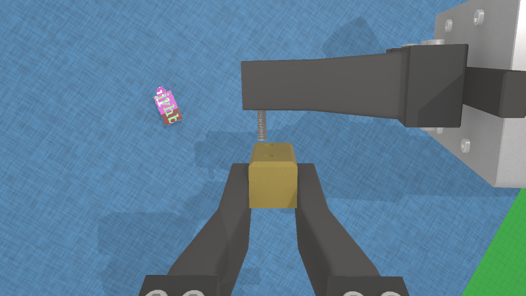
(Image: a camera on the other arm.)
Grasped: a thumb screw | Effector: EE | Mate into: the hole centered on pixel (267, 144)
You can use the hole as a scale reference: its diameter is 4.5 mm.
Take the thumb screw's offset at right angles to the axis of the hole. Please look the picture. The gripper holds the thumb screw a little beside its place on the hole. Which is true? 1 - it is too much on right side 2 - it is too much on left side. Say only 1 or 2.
2
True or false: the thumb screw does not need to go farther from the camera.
True
